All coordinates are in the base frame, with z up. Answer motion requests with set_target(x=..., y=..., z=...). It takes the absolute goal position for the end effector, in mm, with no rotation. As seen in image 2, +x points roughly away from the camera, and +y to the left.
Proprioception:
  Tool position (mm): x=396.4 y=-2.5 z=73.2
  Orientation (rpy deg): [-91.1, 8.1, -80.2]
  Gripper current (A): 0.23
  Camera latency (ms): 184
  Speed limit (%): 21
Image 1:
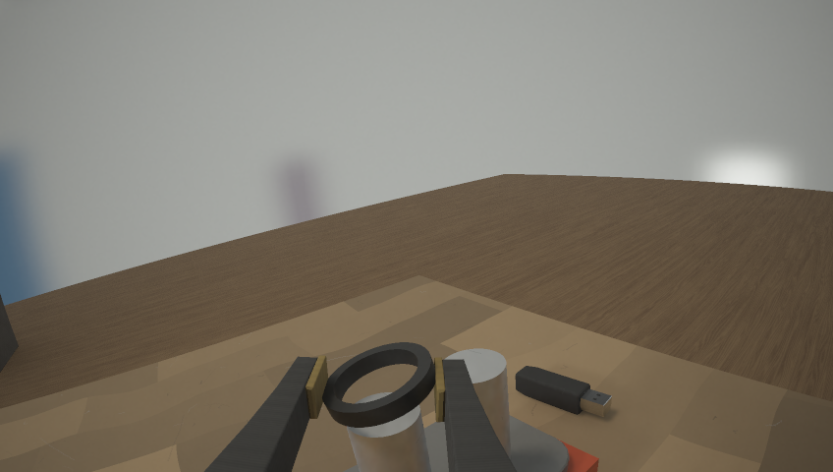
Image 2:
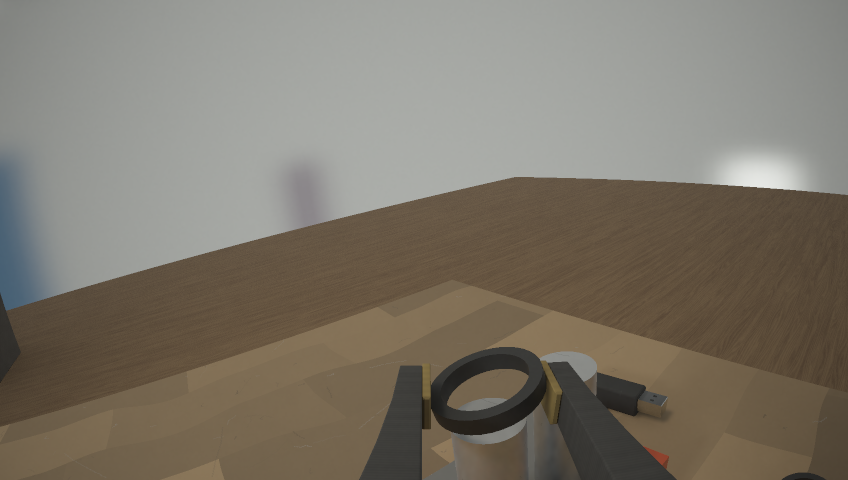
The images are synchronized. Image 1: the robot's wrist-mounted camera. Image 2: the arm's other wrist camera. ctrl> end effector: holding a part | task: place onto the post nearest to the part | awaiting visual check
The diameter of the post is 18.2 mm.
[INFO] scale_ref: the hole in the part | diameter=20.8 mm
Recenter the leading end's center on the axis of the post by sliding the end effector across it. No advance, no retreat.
set_target(x=395.0, y=-1.7, z=73.2)
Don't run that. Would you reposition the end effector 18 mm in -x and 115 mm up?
set_target(x=378.4, y=-2.5, z=188.2)
